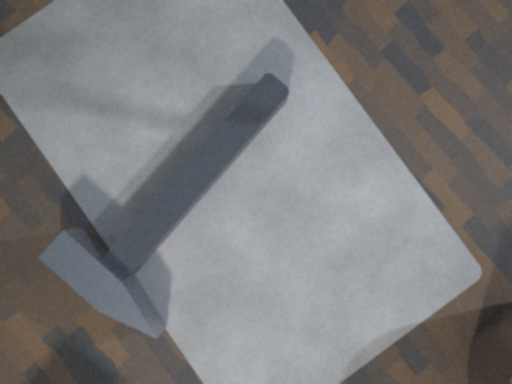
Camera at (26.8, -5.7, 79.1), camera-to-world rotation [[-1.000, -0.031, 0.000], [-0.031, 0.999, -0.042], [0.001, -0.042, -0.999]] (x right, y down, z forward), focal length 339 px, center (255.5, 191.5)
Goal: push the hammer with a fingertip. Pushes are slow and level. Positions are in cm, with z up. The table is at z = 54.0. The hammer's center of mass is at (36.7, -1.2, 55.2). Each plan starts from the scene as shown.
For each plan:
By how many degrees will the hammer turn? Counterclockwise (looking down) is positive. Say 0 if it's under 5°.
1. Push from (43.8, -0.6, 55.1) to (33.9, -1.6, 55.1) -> -45
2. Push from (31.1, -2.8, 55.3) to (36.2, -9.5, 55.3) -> 45
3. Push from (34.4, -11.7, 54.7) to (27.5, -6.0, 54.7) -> -28
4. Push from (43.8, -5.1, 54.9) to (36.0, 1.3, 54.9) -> 33
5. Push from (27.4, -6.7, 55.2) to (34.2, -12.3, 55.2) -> 35
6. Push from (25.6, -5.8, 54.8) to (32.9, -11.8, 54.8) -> 29
